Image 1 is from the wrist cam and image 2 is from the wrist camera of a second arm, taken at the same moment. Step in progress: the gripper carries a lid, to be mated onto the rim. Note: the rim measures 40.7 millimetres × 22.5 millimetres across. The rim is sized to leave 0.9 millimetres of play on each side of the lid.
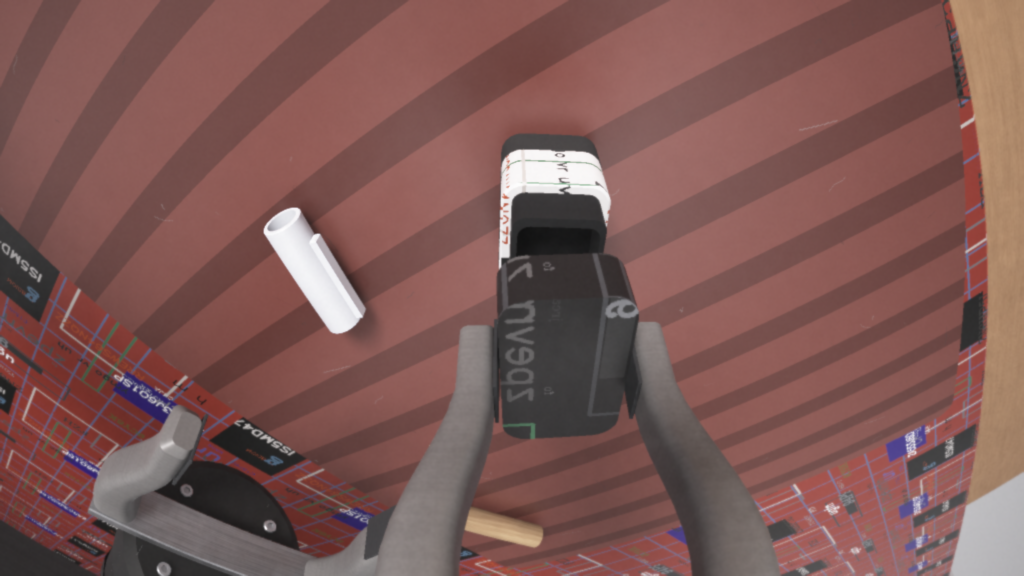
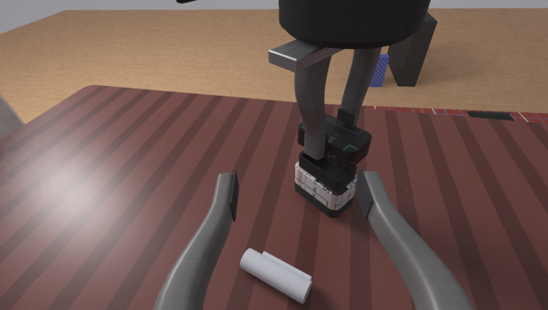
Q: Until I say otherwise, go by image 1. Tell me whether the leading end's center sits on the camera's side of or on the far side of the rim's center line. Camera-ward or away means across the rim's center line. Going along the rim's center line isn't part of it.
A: Far side
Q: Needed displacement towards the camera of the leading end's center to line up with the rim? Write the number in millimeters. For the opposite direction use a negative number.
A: 2
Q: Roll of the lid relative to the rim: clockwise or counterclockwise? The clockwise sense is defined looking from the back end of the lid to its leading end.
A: Counterclockwise
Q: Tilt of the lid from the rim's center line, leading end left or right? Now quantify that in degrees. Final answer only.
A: Left, 2.1 degrees
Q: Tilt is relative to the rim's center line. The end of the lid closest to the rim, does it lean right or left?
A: It leans left.
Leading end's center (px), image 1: [558, 332]
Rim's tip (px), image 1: [553, 285]
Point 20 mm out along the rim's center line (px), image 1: [559, 343]
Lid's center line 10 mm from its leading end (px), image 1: [562, 364]
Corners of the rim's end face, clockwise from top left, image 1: [512, 217], [609, 220], [587, 341], [507, 340]
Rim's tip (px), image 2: [327, 160]
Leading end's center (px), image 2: [331, 146]
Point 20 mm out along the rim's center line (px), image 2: [329, 139]
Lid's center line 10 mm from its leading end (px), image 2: [333, 135]
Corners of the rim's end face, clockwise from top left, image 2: [297, 154], [316, 141], [358, 167], [339, 183]
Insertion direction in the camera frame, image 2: [0.04, 0.74, 0.67]
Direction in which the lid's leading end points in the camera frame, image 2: [0.02, 0.77, 0.64]
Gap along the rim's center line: 15 mm
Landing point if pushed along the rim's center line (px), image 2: [329, 161]
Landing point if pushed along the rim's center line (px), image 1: [554, 290]
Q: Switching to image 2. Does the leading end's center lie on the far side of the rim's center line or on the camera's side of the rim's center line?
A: Camera's side
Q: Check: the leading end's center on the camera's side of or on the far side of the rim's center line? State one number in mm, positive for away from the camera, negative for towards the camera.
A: -1
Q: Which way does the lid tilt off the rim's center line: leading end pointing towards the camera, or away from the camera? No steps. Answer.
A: Towards
